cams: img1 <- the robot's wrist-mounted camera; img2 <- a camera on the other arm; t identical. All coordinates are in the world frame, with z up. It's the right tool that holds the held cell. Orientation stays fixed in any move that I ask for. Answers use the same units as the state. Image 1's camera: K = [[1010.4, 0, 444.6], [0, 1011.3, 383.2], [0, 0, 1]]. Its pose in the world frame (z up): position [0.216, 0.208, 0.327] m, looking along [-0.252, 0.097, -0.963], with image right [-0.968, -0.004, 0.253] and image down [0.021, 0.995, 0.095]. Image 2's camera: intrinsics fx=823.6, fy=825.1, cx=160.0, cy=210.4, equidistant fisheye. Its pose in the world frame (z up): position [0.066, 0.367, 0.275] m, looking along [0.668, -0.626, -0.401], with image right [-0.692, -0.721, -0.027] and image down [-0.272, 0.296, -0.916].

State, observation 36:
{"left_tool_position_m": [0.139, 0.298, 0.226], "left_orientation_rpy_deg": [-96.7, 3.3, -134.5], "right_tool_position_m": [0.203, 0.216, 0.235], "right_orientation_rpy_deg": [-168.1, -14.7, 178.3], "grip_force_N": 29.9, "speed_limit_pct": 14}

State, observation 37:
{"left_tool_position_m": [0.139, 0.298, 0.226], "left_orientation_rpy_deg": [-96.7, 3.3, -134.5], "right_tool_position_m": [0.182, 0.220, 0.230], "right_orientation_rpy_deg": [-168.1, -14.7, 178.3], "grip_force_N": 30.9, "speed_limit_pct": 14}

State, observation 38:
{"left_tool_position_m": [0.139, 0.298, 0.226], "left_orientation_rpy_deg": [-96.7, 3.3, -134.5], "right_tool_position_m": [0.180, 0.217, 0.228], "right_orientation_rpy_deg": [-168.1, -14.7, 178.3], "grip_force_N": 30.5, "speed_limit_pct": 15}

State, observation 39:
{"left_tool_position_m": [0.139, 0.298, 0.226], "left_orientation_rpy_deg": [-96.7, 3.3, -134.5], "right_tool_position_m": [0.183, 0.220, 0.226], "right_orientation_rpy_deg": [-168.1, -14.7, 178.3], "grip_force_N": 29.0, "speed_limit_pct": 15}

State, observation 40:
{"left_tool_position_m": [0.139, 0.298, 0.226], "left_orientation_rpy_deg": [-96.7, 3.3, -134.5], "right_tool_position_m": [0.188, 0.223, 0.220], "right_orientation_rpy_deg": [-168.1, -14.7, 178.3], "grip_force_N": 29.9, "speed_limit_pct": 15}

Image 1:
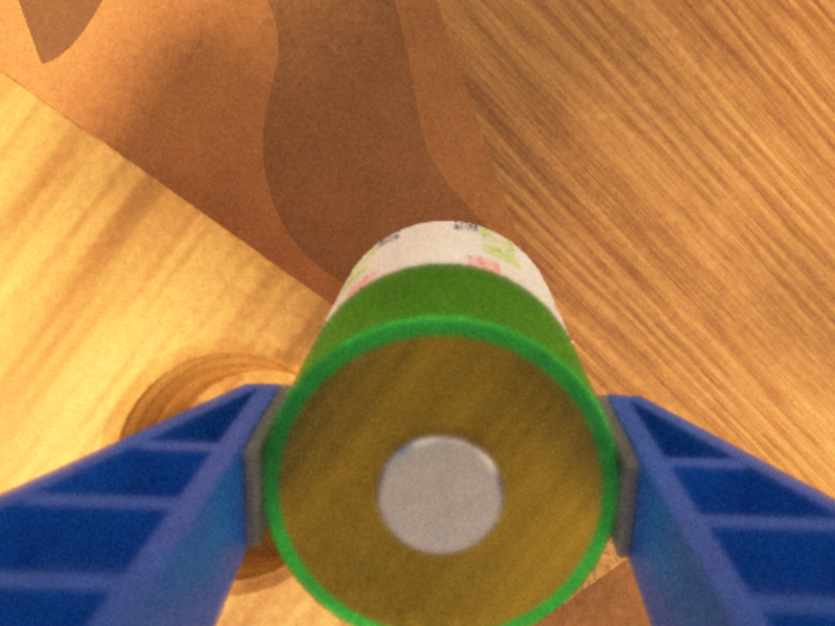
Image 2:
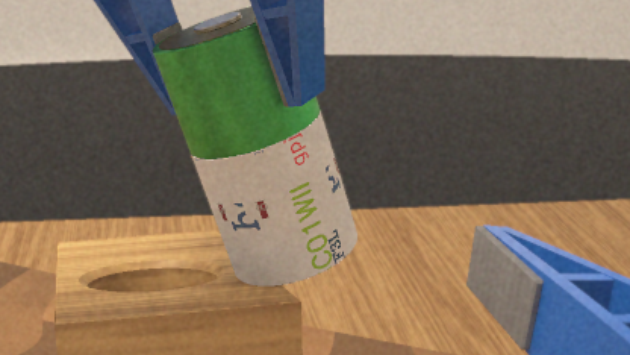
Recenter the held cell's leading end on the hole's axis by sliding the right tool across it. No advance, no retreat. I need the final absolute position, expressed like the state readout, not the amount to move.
[0.221, 0.243, 0.216]
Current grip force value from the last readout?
29.9 N
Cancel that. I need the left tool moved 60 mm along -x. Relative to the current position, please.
[-0.060, 0.000, 0.000]
